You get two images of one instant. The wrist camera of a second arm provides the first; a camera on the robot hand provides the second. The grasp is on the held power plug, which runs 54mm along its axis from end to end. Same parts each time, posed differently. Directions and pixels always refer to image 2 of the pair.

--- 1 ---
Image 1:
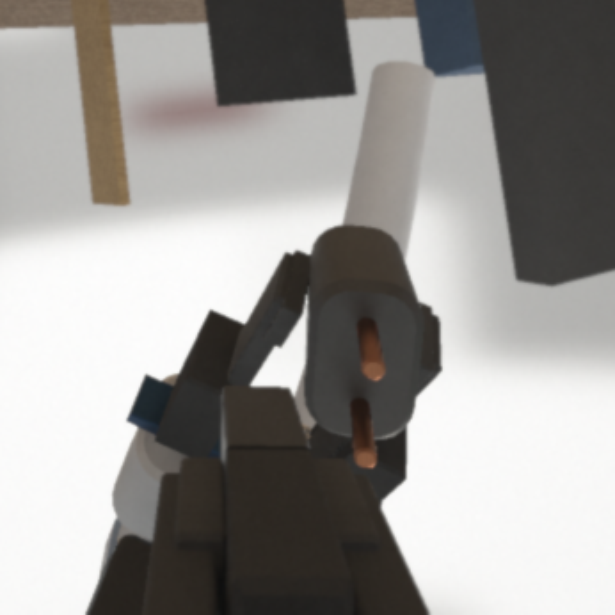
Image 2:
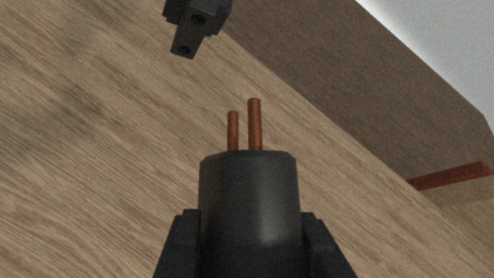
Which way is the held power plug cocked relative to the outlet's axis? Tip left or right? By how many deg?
Left, 6 degrees
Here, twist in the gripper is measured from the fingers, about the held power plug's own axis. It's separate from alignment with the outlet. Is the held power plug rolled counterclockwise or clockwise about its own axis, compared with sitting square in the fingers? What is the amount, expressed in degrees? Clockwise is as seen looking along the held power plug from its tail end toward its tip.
Clockwise, 20 degrees
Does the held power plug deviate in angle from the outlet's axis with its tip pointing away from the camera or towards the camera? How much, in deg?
Towards, 14 degrees
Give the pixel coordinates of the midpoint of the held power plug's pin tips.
(242, 106)

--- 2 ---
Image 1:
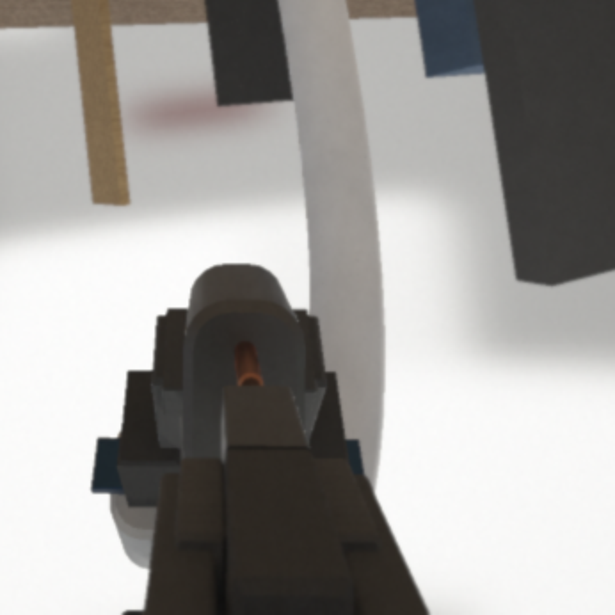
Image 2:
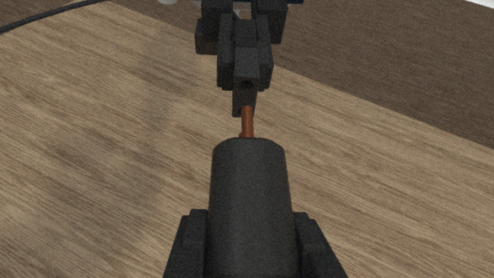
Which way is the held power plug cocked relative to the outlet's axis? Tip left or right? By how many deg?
0 degrees
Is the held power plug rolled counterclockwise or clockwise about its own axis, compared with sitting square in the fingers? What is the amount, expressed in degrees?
0 degrees
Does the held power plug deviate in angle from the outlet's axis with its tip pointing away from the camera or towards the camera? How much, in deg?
0 degrees
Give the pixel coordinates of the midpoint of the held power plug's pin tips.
(245, 121)

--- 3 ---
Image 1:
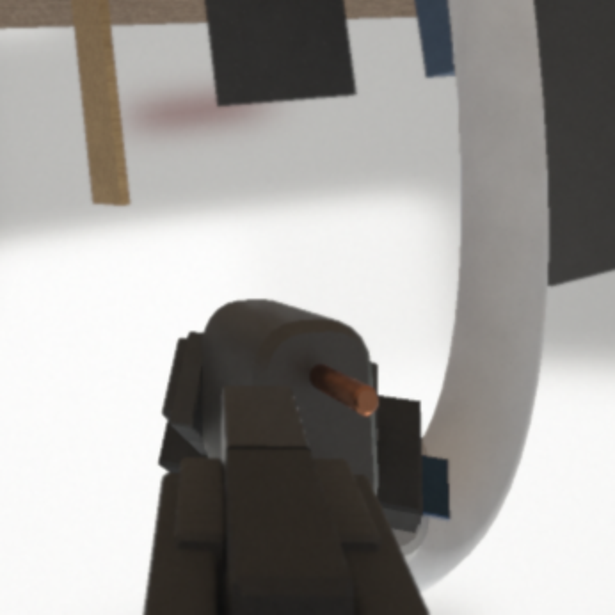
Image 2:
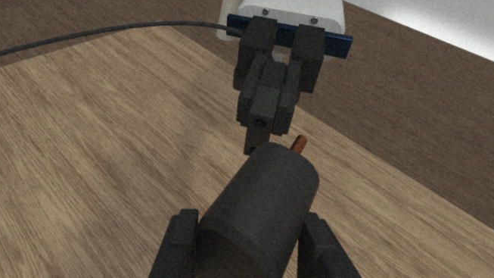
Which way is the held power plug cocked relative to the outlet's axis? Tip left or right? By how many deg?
Right, 16 degrees
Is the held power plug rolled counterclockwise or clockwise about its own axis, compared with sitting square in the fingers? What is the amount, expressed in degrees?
Clockwise, 6 degrees
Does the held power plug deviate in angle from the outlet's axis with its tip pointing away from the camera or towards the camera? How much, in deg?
Away, 9 degrees
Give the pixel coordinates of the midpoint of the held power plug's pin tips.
(296, 155)

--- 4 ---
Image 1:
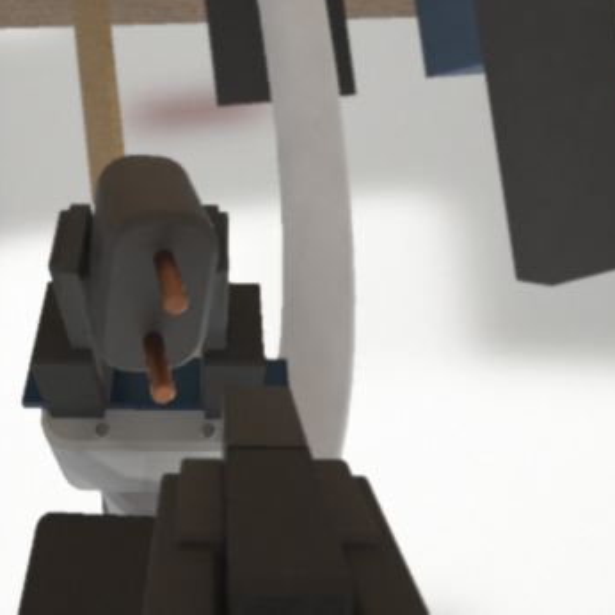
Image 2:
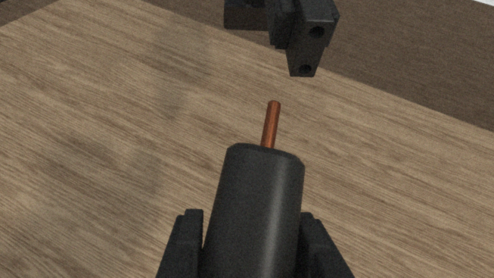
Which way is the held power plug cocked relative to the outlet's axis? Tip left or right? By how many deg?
Right, 17 degrees
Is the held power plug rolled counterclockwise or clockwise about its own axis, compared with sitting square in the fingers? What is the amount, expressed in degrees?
Counterclockwise, 8 degrees
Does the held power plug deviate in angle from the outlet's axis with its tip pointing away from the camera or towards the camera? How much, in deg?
Towards, 13 degrees
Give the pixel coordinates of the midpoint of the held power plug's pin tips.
(273, 111)
